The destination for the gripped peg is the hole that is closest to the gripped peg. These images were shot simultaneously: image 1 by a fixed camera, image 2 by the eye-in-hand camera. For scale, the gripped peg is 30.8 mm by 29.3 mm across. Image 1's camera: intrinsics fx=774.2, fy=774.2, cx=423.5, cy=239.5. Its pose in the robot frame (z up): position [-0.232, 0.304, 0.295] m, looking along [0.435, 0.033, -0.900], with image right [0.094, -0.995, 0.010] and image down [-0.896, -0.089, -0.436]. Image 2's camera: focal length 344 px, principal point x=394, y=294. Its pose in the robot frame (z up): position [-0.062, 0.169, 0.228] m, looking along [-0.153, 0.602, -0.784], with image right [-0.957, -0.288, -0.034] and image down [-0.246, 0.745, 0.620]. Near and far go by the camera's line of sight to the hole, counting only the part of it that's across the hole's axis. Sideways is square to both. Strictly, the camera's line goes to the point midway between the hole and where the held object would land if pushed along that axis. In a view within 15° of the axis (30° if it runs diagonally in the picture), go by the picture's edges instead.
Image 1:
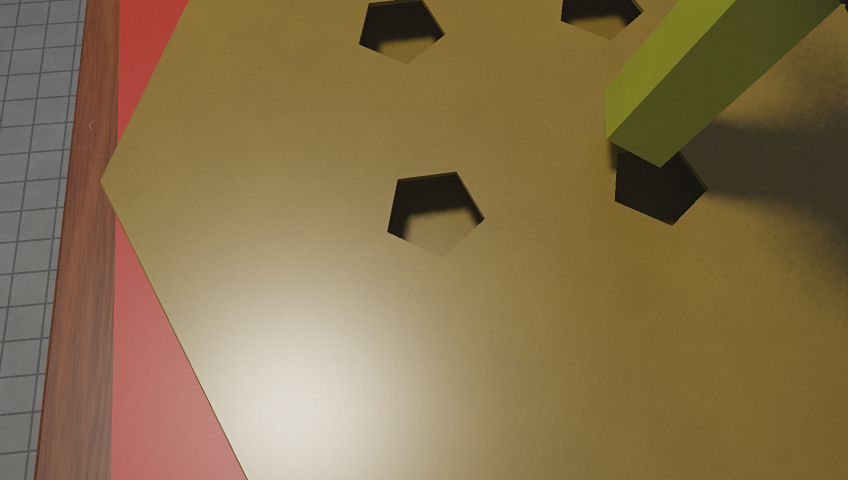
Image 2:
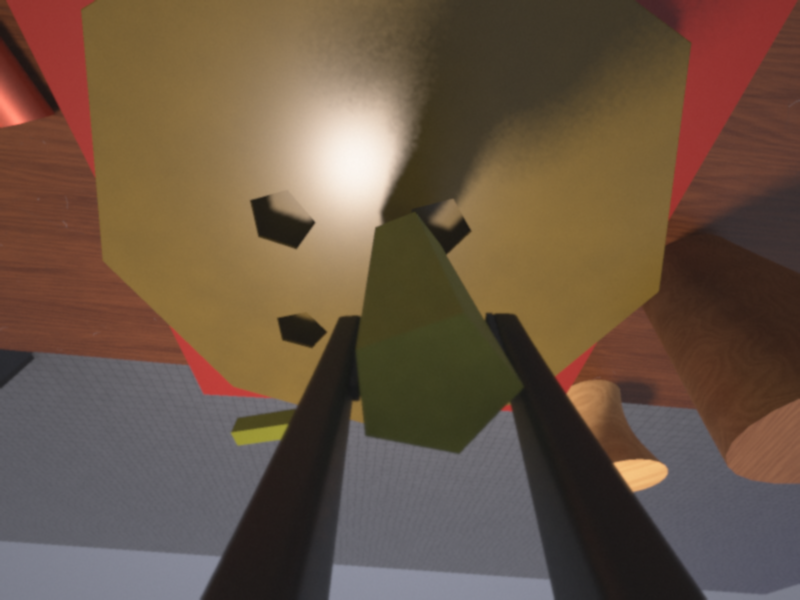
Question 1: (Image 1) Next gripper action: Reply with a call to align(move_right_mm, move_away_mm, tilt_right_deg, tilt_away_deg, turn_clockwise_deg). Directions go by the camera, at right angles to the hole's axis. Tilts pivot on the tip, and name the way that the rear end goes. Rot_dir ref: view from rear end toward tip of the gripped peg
align(12.3, -9.8, -14, -8, 5)
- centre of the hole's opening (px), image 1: x=657, y=181
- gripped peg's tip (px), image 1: x=642, y=123
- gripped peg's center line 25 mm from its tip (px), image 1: x=688, y=76
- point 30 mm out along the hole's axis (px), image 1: x=686, y=128
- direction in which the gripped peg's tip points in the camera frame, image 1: [-0.29, 0.42, 0.86]
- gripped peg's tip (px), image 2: x=405, y=246
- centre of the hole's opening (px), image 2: x=437, y=229
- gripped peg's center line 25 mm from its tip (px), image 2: x=408, y=262
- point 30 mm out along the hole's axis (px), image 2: x=442, y=263
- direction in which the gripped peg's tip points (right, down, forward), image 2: [-0.02, -0.38, 0.92]
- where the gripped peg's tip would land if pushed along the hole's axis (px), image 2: x=405, y=234
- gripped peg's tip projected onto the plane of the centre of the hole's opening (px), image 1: x=633, y=143
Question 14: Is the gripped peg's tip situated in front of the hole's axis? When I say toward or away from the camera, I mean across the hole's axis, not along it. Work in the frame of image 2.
no
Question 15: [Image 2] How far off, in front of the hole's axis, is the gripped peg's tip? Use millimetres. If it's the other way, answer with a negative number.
-1
